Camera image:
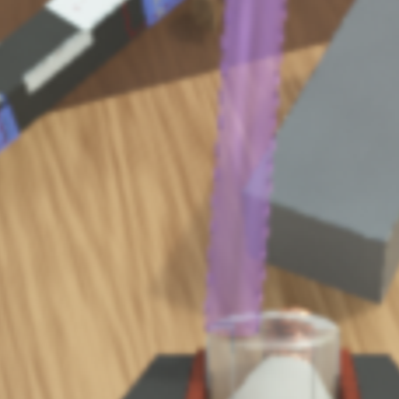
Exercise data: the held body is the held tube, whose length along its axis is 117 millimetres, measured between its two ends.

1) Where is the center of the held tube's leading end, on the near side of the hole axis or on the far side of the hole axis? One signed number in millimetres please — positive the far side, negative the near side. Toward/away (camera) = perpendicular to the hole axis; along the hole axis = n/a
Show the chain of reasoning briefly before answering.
Tip at (231, 329), hole at (272, 327)
Gap along the axis ≈ 0.6 mm
Pushed straight in, it lands at (231, 335)
Its miss has a component of 7.7 px to the near side
Scale that way ≈ 2.65 px/mm
Offset = 7.7 / 2.65 = 2.9 mm
=> -2.9
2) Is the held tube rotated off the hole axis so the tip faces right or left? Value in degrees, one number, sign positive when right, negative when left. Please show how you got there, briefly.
Tip at (231, 329)
20 mm back along its center line: (247, 111)
If it were straight, that would be at (228, 110)
The difference has a component of 19.1 px right
At about 11.29 px/mm, that's 19.1 / 11.29 = 1.7 mm
Its tail end leans asin(1.7 / 20) = 5° that way, so its tip points left
=> -5
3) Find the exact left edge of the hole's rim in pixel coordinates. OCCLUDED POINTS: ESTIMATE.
(231, 327)
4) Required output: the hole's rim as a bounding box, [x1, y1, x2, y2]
[231, 317, 313, 337]
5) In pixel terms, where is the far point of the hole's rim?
(271, 317)
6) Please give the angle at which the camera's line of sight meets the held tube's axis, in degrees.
76
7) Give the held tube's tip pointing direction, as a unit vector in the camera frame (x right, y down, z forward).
[-0.08, 0.96, 0.28]
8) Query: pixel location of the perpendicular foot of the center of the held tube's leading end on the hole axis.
(272, 321)
